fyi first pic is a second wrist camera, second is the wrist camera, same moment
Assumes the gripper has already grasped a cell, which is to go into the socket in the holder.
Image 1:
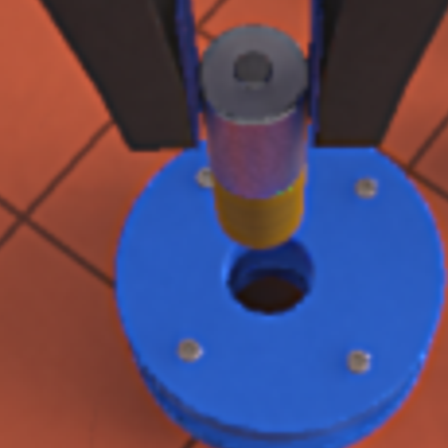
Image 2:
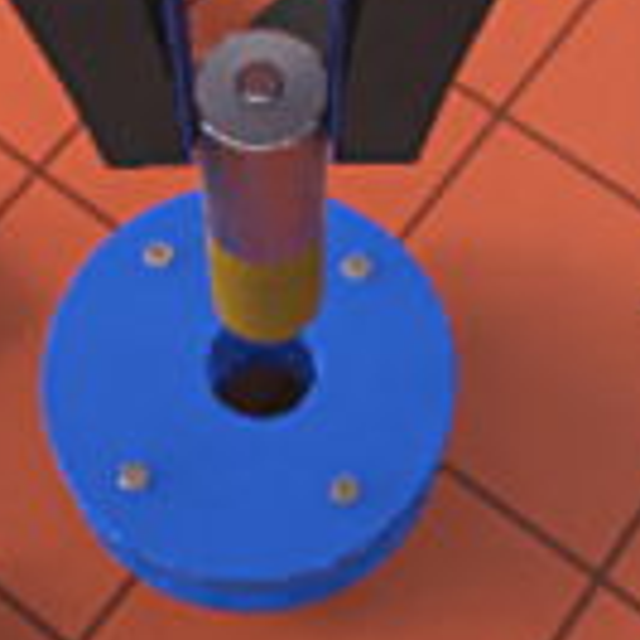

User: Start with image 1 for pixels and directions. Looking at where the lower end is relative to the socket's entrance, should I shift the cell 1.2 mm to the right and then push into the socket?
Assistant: No. Swing the cell's tail end 3.2° away from the viewer, pivoting on its lower end. Then make that move, and guide it straight in.
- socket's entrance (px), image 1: [268, 272]
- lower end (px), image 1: [259, 207]
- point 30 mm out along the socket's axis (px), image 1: [267, 207]
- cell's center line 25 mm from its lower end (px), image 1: [256, 148]
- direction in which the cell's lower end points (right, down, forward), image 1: [-0.01, 0.37, 0.93]
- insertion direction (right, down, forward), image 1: [-0.01, 0.42, 0.91]
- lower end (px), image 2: [268, 292]
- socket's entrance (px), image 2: [263, 365]
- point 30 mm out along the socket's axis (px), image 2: [258, 288]
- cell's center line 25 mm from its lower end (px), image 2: [264, 201]
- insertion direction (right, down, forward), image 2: [-0.01, 0.42, 0.91]
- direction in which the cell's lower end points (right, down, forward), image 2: [0.00, 0.47, 0.88]
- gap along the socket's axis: 29.4 mm
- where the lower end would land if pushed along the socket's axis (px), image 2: [271, 366]
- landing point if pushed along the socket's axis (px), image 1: [262, 271]
